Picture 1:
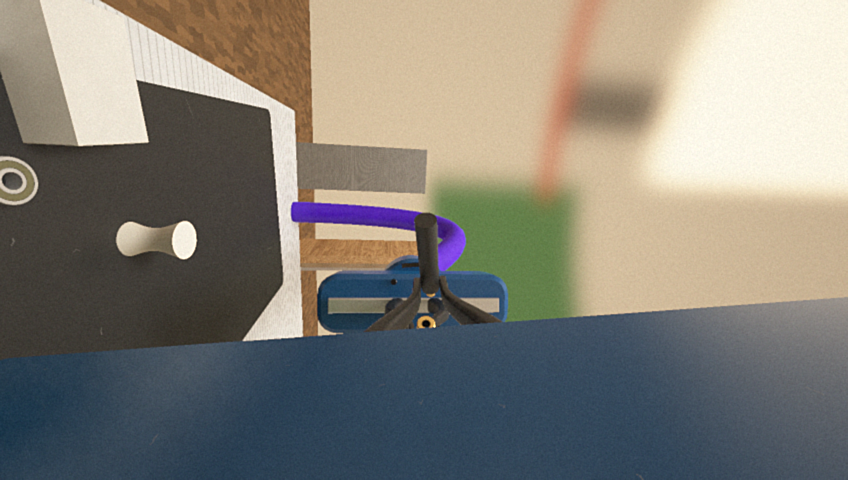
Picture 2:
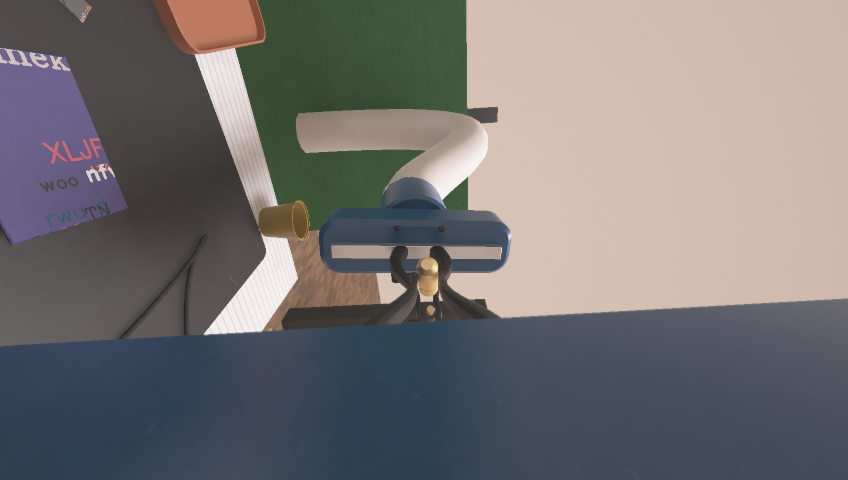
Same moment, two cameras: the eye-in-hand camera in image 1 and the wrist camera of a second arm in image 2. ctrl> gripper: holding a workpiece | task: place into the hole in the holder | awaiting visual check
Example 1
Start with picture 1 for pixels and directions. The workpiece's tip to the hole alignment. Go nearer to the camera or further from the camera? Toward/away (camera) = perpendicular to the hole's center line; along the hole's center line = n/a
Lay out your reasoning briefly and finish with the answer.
Tip at (430, 293), hole at (426, 323)
Gap along the axis ≈ 21.7 mm
Pushed straight in, it lands at (427, 319)
Its miss has a component of 4.7 px further from the camera
Scale that way ≈ 1.84 px/mm
Offset = 4.7 / 1.84 = 2.6 mm
Final answer: nearer

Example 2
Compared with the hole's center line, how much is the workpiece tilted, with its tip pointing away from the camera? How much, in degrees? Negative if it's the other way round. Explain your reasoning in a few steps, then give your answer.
Tip at (430, 293)
30 mm back along its center line: (427, 247)
If it were straight, that would be at (437, 246)
The difference has a component of 1.8 px nearer to the camera
At about 1.95 px/mm, that's 1.8 / 1.95 = 0.9 mm
Its rear end leans asin(0.9 / 30) = 2° that way, so its tip points further from the camera
Final answer: +2

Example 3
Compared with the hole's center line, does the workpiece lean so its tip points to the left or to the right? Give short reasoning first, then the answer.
Tip at (430, 293)
30 mm back along its center line: (427, 247)
If it were straight, that would be at (437, 246)
The difference has a component of 9.8 px to the left
At about 2.69 px/mm, that's 9.8 / 2.69 = 3.6 mm
Its rear end leans asin(3.6 / 30) = 7° that way, so its tip points to the right
Final answer: right
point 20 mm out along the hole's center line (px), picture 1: (429, 300)
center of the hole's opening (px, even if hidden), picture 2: (428, 288)
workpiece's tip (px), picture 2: (430, 309)
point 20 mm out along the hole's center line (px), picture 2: (429, 303)
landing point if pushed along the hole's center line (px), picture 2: (429, 292)

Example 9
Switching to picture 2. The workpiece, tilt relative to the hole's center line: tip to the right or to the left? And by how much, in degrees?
right, 7°

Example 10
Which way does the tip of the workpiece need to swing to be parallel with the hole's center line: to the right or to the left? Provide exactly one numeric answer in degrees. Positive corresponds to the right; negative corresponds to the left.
-7
